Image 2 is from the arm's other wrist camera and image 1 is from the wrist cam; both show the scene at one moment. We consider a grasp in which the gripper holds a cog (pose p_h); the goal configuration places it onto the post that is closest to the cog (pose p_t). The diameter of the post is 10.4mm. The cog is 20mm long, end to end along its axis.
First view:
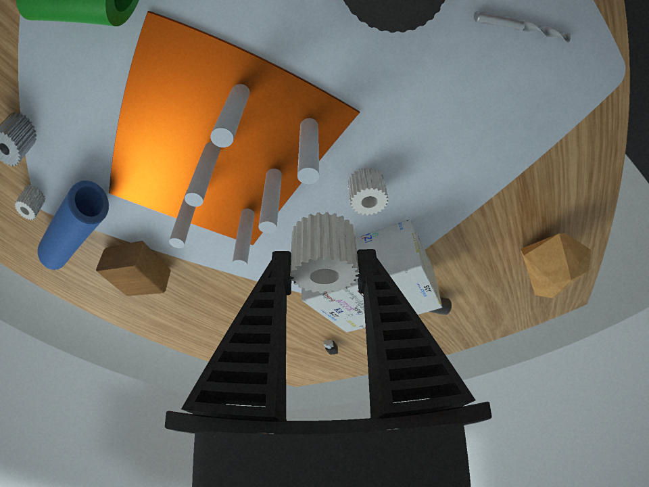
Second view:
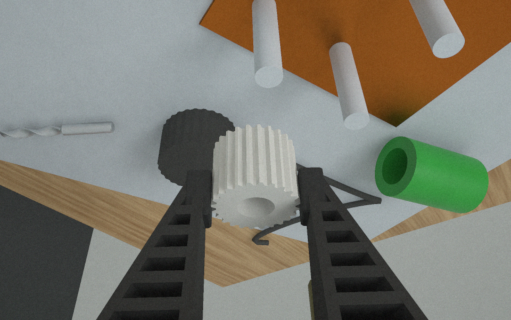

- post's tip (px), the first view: (308, 176)
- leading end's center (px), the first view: (323, 233)
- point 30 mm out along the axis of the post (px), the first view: (307, 223)
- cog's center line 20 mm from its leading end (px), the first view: (324, 275)
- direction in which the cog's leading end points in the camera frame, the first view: [-0.03, -0.80, 0.60]
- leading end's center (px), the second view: (254, 151)
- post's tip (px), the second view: (268, 77)
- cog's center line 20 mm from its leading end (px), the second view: (255, 206)
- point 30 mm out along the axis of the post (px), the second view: (273, 139)
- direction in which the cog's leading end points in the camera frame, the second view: [-0.03, -0.79, 0.61]
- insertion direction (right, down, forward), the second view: [-0.03, -0.79, 0.61]
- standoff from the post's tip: 35.0 mm
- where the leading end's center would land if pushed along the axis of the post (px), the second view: (251, 77)
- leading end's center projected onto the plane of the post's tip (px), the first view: (321, 176)

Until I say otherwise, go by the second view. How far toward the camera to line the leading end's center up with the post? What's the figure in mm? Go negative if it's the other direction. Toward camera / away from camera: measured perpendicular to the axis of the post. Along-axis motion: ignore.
-0.6

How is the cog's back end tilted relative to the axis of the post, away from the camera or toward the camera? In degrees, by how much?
0°

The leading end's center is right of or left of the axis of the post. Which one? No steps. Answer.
left
